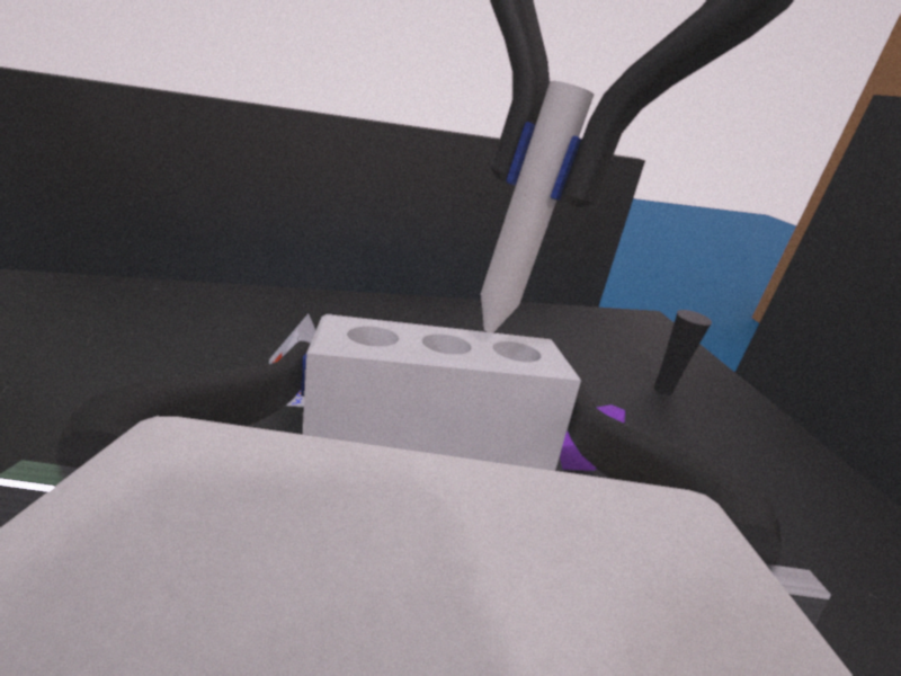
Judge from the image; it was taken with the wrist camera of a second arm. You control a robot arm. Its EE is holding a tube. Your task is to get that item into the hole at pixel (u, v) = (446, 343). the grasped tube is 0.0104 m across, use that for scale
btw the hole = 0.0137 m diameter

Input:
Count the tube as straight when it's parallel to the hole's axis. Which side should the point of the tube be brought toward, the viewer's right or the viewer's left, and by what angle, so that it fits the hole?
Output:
The viewer's right, 7°
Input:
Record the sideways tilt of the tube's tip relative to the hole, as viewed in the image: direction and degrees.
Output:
Left, 7°
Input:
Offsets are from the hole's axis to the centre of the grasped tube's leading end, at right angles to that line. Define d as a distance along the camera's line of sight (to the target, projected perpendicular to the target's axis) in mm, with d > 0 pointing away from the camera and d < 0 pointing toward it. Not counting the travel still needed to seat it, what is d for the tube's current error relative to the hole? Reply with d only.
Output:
3.0
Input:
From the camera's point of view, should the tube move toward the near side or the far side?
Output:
Toward the near side.
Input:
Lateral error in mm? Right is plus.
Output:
10.6 mm
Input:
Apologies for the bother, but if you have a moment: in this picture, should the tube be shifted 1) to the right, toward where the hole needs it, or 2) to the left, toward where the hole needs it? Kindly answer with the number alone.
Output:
2
